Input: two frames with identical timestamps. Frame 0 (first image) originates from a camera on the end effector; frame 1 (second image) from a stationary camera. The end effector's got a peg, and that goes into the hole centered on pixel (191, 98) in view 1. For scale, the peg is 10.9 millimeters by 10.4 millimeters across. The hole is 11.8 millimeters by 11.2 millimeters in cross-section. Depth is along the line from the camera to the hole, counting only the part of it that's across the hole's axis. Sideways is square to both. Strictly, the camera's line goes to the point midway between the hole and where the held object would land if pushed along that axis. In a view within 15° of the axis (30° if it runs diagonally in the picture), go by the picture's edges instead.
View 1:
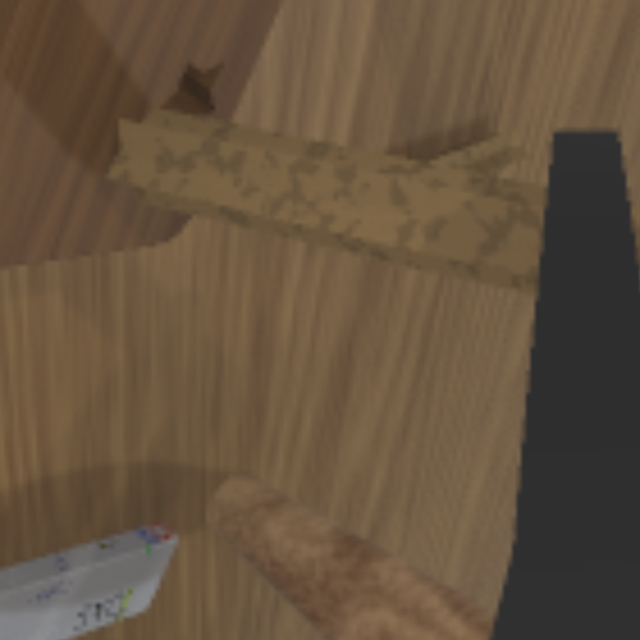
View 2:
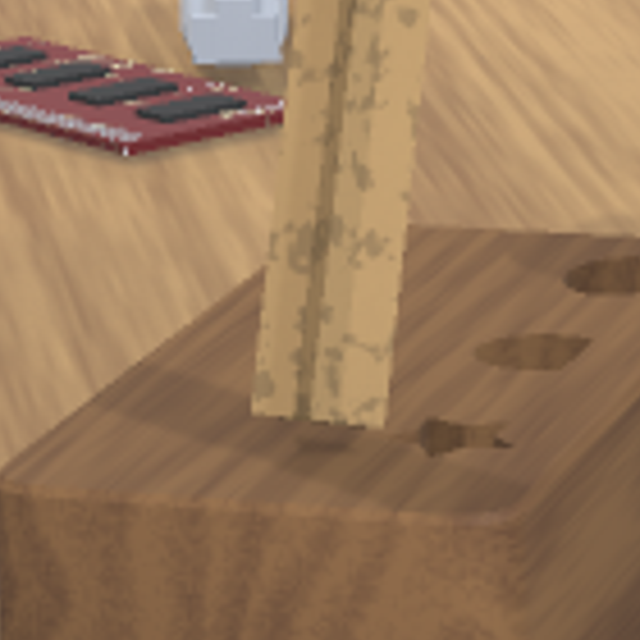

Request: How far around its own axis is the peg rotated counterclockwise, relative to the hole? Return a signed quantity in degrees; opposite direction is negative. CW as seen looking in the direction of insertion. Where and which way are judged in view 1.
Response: 9
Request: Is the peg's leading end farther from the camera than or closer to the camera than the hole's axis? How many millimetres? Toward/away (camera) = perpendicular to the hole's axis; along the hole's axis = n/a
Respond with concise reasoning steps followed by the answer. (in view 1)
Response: View 1: tip at (137, 152), hole at (191, 98)
View 2: tip at (320, 421), hole at (451, 436)
Let g be the gap along the axis, d the offset away from view 1's camera, and s the offset downward in view 1
s ≈ 8.9 mm
In view 1 it looks -1.8 mm out along the axis: 0.84 g + 0.55 d - 0.02 s = -1.8
In view 2 it looks 1.4 mm out along the axis: 0.96 g - 0.18 d - 0.22 s = 1.4
Solving: g = 2.3 mm, d = -6.4 mm
Final answer: Closer, 6.4 mm
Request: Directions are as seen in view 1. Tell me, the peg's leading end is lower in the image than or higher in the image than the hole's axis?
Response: Lower
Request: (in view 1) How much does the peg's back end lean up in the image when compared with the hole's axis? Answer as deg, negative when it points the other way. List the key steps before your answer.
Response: Tip at (137, 152)
30 mm back along its center line: (360, 202)
If it were straight, that would be at (330, 291)
The difference has a component of 90.1 px up in the image
At about 9.5 px/mm, that's 90.1 / 9.5 = 9.5 mm
Its back end leans asin(9.5 / 30) = 18° that way, so its tip points down in the image
Final answer: 18
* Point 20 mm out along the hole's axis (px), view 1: (313, 181)
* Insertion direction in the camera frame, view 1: [-0.83, -0.48, 0.29]
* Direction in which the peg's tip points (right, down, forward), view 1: [-0.94, -0.17, 0.29]
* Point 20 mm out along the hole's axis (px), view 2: (445, 197)
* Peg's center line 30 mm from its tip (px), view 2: (360, 54)
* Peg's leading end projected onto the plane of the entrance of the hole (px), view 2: (321, 448)
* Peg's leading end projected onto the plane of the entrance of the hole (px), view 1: (124, 143)
